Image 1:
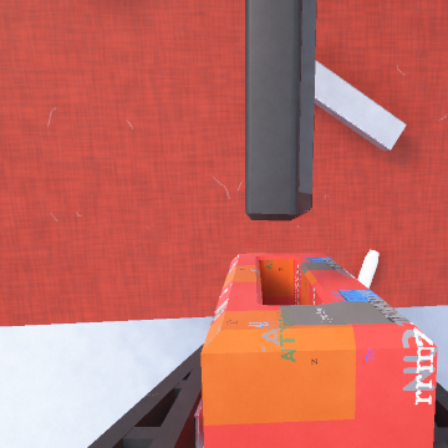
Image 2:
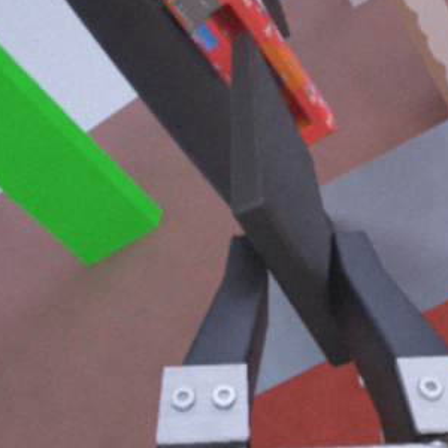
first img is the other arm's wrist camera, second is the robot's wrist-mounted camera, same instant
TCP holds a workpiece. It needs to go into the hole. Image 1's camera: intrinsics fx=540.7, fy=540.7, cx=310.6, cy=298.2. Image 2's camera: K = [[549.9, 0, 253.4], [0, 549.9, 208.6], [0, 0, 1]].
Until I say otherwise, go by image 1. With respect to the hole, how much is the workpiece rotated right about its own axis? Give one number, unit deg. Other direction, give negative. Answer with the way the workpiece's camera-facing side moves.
-8.3

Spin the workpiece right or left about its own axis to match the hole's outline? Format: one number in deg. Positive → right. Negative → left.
8.3

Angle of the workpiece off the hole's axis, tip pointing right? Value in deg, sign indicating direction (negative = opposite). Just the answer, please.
-1.2

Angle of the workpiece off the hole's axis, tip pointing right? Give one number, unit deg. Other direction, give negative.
-1.2

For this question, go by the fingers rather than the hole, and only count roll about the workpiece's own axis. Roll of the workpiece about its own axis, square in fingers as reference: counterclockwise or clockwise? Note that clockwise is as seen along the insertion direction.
Counterclockwise

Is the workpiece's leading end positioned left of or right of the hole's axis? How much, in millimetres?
Right, 0.9 mm

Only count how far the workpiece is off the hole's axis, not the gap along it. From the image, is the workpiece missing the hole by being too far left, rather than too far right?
No

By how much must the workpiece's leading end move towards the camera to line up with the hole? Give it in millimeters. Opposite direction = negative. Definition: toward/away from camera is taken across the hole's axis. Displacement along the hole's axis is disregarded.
8.2

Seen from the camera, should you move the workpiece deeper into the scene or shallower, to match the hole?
Shallower
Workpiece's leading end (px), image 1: (287, 214)
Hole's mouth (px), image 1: (283, 273)
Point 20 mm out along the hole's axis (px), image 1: (282, 180)
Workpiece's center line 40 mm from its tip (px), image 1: (289, 29)
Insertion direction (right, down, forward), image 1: [0.00, 0.98, 0.18]
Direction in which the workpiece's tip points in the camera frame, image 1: [-0.02, 0.98, 0.18]
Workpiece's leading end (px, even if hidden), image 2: (273, 101)
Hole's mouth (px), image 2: (264, 74)
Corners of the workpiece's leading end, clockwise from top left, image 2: (233, 38), (247, 31), (309, 155), (296, 161)
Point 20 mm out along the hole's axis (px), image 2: (267, 93)
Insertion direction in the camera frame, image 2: [-0.05, -0.59, 0.80]
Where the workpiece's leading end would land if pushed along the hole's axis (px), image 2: (271, 89)
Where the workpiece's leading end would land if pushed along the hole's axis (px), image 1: (287, 268)
